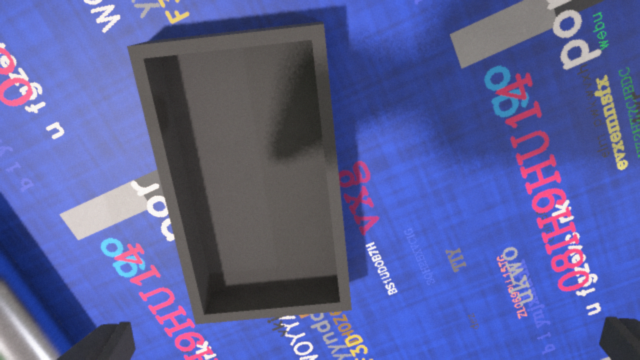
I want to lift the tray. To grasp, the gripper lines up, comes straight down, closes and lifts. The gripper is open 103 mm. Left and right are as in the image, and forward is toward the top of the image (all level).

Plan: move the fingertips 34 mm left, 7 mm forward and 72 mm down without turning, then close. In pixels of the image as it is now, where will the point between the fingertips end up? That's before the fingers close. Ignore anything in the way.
[252, 181]

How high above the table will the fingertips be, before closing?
8 mm

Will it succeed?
Yes
